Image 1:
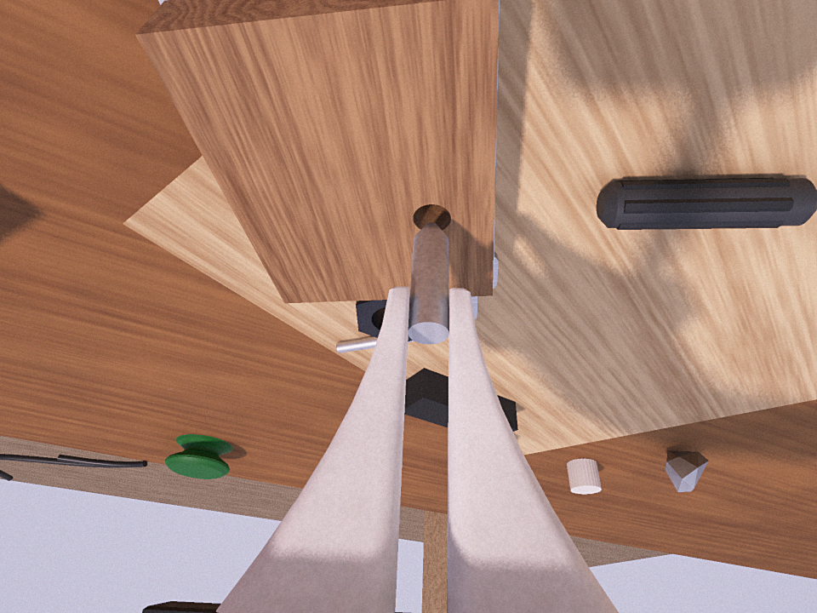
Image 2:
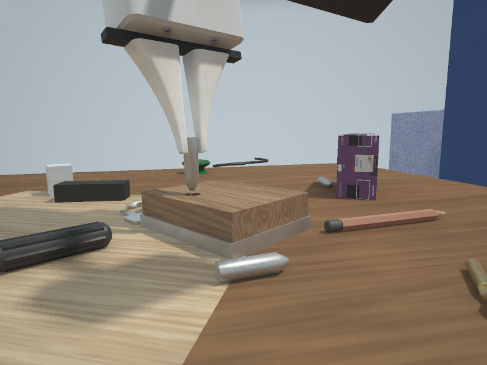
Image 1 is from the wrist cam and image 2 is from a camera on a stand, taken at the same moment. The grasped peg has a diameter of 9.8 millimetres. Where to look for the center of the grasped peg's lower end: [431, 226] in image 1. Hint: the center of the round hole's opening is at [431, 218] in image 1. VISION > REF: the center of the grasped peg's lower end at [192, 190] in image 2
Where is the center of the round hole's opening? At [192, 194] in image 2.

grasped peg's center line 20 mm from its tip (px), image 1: [429, 281]
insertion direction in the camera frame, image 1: [0.04, -0.79, 0.61]
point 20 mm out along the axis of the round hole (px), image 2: [191, 165]
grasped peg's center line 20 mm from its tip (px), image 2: [191, 161]
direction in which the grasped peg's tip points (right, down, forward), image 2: [0.01, 0.99, 0.16]
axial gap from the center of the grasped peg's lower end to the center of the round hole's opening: 0.3 cm
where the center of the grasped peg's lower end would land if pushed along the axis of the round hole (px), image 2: [192, 194]
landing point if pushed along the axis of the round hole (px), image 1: [431, 219]
